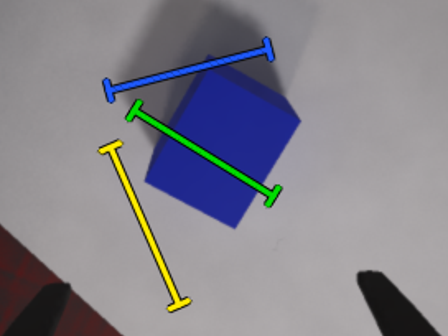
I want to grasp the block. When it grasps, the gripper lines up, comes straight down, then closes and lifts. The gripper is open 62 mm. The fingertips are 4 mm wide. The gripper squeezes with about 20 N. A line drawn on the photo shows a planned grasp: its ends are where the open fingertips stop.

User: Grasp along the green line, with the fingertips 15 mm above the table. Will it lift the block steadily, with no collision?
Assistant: Yes.
